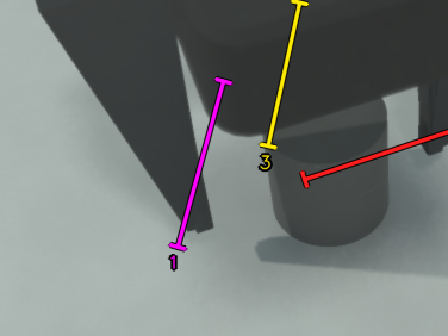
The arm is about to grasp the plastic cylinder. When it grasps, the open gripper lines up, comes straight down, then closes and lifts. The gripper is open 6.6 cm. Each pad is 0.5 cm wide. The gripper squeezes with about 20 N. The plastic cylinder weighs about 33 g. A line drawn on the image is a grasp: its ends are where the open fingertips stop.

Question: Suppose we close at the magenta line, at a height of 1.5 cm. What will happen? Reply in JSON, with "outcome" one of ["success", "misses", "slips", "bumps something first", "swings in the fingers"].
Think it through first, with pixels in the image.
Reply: Open fingertips: (177, 246) and (223, 81)
Way in: clear.
Between the pads: nothing. They close 1.8 cm to the side of it.
Answer: {"outcome": "misses"}
